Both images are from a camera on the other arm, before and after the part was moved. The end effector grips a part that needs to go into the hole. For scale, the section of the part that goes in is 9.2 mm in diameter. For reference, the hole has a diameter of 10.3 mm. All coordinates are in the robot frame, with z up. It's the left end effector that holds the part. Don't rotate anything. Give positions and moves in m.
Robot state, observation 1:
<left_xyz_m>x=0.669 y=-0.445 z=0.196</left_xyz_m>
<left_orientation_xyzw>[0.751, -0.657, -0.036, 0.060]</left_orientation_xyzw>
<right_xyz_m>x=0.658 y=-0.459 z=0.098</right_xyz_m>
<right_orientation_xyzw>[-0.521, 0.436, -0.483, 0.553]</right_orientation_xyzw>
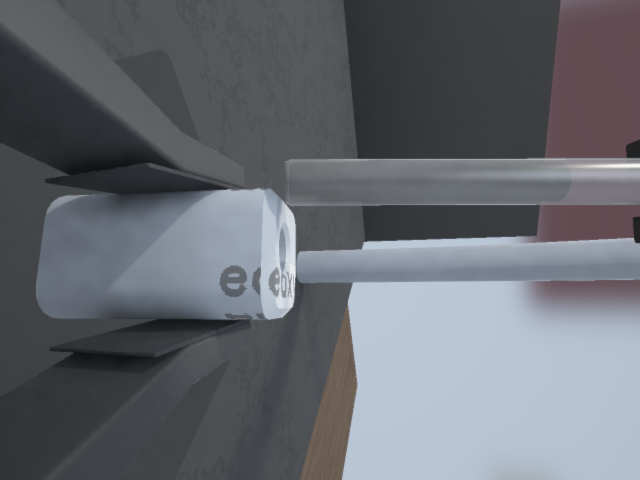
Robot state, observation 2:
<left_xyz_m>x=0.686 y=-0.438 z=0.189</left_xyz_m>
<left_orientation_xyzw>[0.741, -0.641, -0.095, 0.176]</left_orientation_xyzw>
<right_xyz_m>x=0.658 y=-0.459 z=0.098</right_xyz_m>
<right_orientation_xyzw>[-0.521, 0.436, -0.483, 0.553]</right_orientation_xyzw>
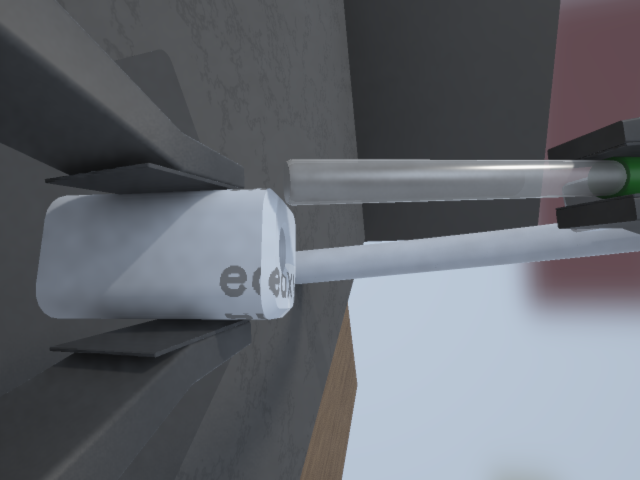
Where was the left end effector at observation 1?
x=0.669 y=-0.445 z=0.196
